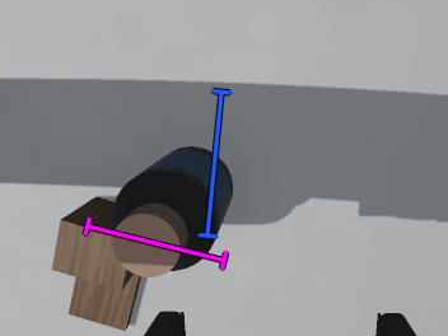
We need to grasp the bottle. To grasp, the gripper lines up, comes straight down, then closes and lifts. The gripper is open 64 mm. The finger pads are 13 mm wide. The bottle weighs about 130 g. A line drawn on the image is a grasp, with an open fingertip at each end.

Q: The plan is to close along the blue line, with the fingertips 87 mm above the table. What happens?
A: A finger hits the bottle on the way in.
